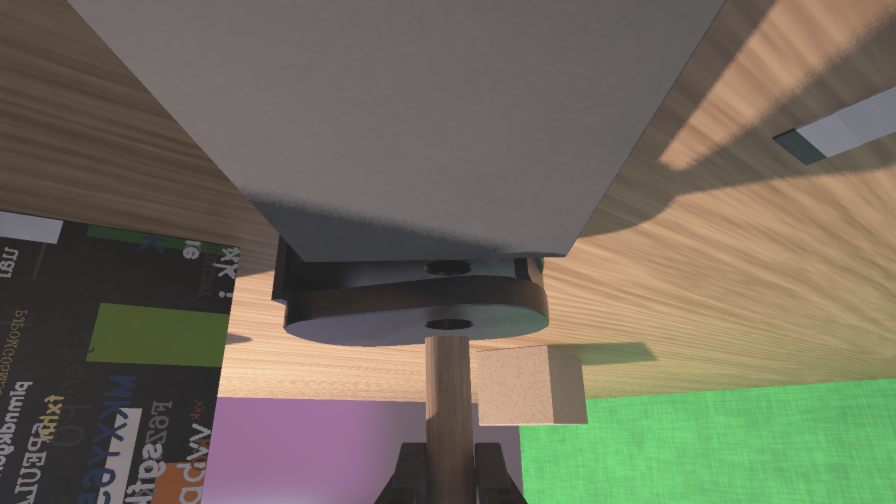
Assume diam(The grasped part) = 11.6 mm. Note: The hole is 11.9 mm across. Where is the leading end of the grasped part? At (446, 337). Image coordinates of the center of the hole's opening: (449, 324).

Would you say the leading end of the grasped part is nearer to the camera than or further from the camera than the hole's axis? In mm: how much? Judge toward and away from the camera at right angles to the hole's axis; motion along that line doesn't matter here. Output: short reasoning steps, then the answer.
Tip at (446, 337), hole at (449, 324)
Gap along the axis ≈ 2.9 mm
Pushed straight in, it lands at (446, 327)
Its miss has a component of 2.3 px further from the camera
Scale that way ≈ 0.79 px/mm
Offset = 2.3 / 0.79 = 2.9 mm
=> 2.9 mm further

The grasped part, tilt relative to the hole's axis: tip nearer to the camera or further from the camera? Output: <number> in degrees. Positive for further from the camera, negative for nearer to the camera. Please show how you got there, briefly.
If it were straight, the grasped part would be seen about 80° from end-on
It's seen about 85° from end-on
Its back end leans 85 - 80 = 5° further from the camera, so its tip points nearer to the camera
=> -5

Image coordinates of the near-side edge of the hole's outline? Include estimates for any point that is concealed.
(449, 319)

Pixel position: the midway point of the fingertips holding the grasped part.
(450, 475)

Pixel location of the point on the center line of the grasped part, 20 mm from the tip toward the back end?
(449, 418)

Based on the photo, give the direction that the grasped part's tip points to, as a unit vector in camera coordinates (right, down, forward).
[-0.03, -0.96, 0.28]

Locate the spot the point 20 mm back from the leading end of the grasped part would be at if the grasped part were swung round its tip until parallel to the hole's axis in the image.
(447, 418)
